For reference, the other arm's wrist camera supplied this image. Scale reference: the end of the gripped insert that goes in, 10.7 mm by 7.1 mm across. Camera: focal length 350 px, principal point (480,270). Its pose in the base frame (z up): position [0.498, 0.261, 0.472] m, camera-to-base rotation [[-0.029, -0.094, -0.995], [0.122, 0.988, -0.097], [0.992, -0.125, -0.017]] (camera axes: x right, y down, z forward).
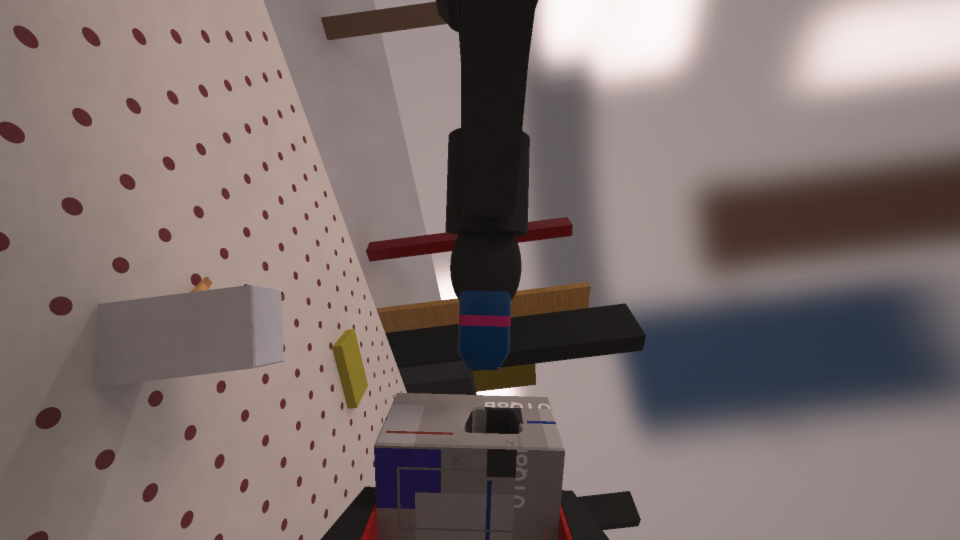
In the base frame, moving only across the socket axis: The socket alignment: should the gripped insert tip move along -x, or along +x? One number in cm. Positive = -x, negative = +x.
-0.2

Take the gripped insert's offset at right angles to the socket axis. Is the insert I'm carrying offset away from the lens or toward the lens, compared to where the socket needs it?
It's offset away from the lens.

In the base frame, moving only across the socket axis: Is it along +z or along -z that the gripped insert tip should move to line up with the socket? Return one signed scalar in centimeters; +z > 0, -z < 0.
0.2
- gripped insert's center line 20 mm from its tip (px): (485,274)
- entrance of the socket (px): (492,419)
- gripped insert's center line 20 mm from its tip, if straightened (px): (485,276)
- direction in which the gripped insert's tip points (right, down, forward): [-0.03, 1.00, -0.03]
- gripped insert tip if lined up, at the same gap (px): (493,371)

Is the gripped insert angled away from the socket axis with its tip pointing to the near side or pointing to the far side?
near side

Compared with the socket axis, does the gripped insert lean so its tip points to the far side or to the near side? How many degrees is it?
near side, 13 deg
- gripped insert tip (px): (482,367)
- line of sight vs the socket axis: 55 deg

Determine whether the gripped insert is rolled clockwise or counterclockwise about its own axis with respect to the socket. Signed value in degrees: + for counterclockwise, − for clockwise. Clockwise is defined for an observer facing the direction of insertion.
2
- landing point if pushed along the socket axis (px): (481,414)

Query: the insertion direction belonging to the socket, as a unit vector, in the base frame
[-0.29, 0.95, -0.15]

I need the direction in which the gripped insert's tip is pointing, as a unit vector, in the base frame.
[-0.06, 0.99, -0.15]
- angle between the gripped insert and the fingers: 13 deg

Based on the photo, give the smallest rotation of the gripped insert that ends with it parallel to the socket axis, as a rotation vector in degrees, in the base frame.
[0, 2, 13]
